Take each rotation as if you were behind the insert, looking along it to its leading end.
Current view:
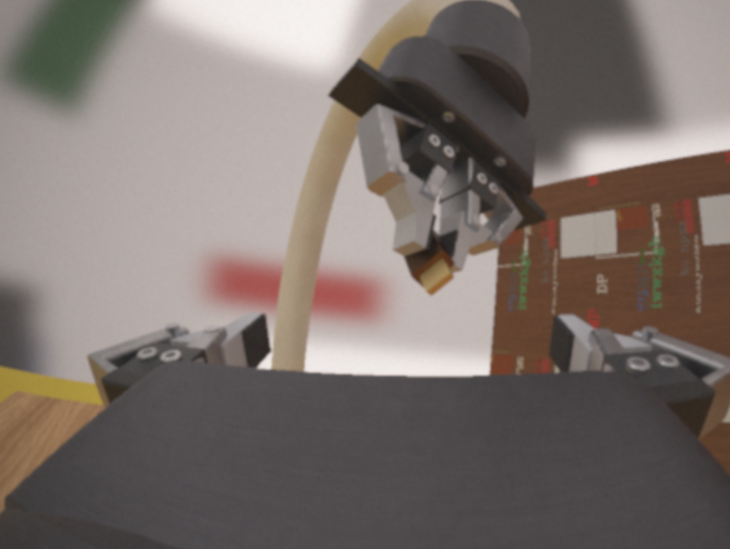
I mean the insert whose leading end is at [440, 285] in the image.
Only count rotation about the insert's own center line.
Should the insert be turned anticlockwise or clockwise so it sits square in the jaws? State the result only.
clockwise
